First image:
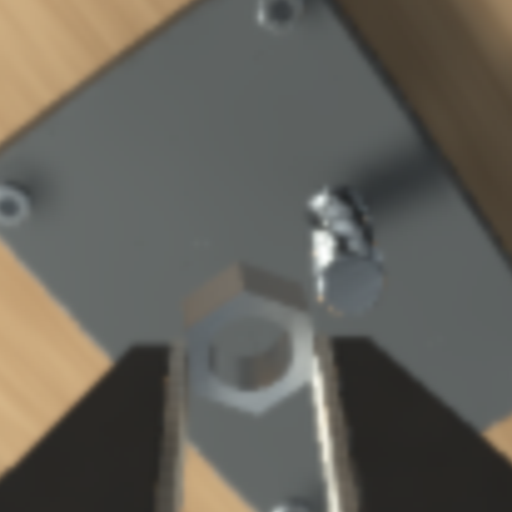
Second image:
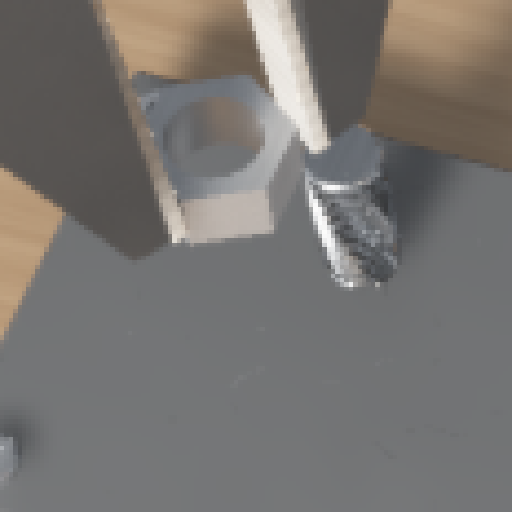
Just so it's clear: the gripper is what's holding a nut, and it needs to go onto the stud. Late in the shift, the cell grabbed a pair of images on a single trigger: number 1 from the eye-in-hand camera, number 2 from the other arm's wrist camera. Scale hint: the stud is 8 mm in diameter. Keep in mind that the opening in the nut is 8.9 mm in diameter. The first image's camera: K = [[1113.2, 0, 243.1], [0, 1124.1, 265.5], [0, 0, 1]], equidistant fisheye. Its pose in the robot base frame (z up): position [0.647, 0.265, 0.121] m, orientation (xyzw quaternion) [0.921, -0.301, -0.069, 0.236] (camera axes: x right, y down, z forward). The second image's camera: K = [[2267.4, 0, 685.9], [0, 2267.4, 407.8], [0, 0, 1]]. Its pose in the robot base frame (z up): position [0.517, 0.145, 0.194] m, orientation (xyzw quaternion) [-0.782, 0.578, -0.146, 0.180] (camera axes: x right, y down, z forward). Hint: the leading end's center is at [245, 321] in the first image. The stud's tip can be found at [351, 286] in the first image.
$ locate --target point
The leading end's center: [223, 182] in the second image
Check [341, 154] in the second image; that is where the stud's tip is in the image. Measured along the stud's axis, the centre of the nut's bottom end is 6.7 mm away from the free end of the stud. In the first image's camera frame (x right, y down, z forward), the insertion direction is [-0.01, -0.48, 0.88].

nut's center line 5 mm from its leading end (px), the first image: [249, 345]
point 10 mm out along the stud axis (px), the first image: [360, 333]
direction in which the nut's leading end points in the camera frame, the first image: [-0.09, -0.45, 0.89]
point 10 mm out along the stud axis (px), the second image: [328, 93]
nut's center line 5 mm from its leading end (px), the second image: [216, 149]
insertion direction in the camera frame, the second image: [-0.02, 0.45, 0.89]
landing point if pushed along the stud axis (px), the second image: [234, 221]
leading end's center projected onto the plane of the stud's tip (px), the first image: [244, 289]
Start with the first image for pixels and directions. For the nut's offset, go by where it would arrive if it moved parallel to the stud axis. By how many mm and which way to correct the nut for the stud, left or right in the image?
12.0 mm right
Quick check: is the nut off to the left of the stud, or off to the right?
It's off to the left.
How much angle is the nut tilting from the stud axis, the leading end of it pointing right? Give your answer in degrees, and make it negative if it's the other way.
-4
